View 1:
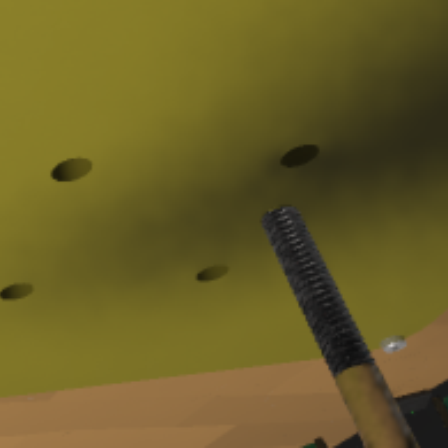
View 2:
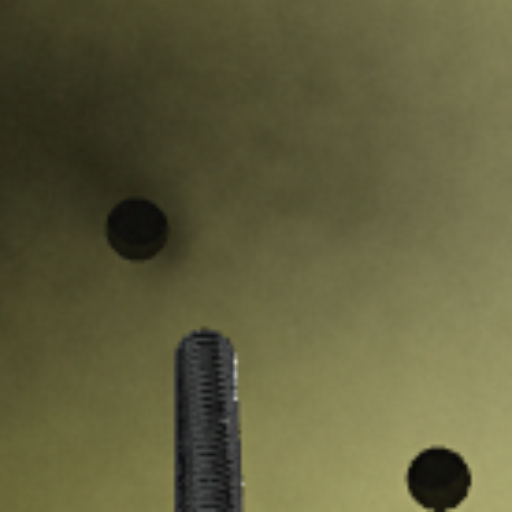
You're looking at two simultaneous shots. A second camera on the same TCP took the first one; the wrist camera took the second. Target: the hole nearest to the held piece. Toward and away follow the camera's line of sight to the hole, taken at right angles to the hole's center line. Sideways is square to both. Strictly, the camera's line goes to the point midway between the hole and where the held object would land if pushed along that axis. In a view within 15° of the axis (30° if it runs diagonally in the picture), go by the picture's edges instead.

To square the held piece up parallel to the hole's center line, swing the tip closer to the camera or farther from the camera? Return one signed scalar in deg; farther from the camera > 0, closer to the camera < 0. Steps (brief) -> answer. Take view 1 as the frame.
If it were straight, the held piece would be seen about 68° from end-on
It's seen about 60° from end-on
Its rear end leans 68 - 60 = 8° closer to the camera, so its tip points farther from the camera
So: -8
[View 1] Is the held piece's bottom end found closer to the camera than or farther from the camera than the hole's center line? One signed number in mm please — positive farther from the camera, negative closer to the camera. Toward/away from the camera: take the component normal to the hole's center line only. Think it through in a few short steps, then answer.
View 1: tip at (279,216), hole at (299,156)
View 2: tip at (205,355), hole at (136,229)
Let g be the gap along the axis, d the offset away from view 1's camera, and s the offset to the right in view 1
s ≈ -6.0 mm
In view 1 it looks 5.5 mm out along the axis: 0.91 g + 0.42 d + 0.01 s = 5.5
In view 2 it looks 8.7 mm out along the axis: 0.42 g - 0.91 d + 0.05 s = 8.7
Solving: g = 8.8 mm, d = -5.8 mm
So: -5.8
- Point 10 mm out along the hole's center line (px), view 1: (337,224)
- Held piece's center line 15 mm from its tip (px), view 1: (336,333)
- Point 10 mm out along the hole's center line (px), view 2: (132,287)
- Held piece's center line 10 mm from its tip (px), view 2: (207,446)
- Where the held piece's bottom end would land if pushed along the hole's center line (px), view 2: (204,299)
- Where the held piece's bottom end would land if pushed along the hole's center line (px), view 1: (248,155)
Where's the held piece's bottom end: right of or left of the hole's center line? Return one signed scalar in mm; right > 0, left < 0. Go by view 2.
6.0
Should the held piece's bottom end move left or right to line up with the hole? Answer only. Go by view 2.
Left
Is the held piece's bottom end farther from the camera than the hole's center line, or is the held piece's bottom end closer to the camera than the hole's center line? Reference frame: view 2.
Farther
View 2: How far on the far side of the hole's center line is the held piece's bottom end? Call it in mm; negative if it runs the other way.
5.7
